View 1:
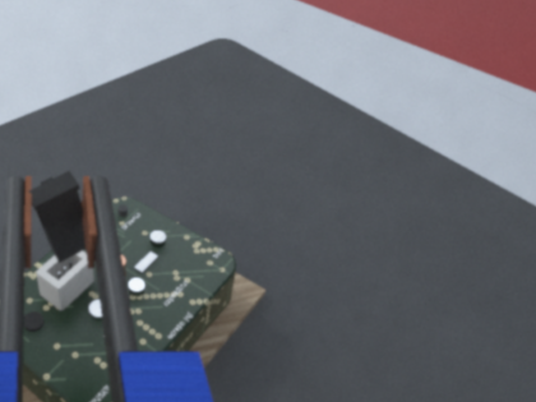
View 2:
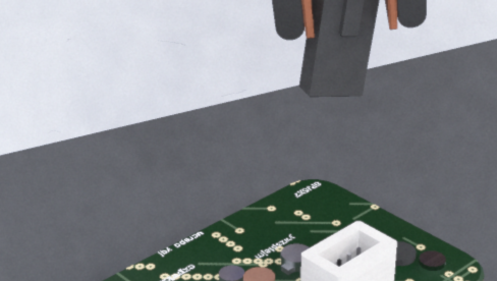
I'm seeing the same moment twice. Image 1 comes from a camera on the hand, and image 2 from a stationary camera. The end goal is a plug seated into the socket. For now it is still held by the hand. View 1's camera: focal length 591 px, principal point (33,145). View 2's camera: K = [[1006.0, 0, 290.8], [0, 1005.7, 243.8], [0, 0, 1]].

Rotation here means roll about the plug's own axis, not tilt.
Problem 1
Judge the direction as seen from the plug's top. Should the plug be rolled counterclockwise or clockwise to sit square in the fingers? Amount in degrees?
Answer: 23 degrees clockwise

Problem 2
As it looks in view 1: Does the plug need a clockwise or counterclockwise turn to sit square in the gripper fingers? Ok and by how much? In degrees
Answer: 23 degrees clockwise

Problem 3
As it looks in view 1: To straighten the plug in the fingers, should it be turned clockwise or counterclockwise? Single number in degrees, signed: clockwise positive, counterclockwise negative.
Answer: 23
